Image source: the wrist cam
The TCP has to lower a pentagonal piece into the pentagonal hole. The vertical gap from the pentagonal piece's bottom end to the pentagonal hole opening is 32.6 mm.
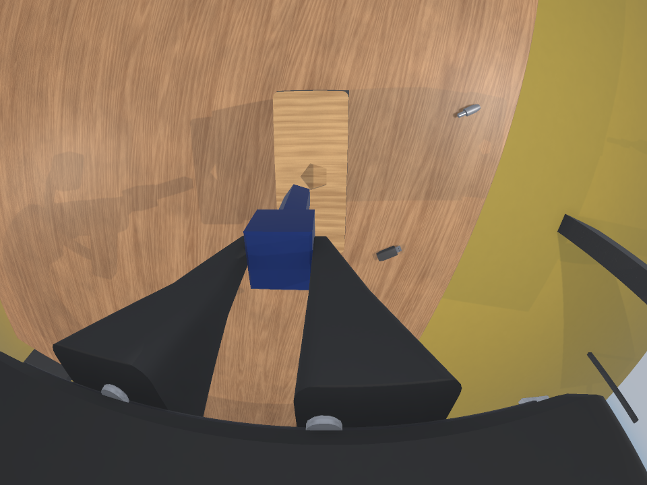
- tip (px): [298, 197]
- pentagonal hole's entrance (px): [314, 176]
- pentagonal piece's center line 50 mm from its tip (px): [288, 229]
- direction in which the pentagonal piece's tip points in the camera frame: [0.01, -0.44, 0.90]
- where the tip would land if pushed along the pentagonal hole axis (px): [302, 183]
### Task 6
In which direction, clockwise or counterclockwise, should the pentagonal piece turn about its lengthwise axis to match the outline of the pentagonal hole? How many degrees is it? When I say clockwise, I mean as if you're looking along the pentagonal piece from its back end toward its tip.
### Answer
0°
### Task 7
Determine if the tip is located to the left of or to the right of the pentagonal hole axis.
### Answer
left
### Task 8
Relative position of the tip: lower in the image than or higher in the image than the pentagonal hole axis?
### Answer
lower
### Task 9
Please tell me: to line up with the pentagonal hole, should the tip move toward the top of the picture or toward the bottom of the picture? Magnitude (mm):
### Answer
up, 5.2 mm
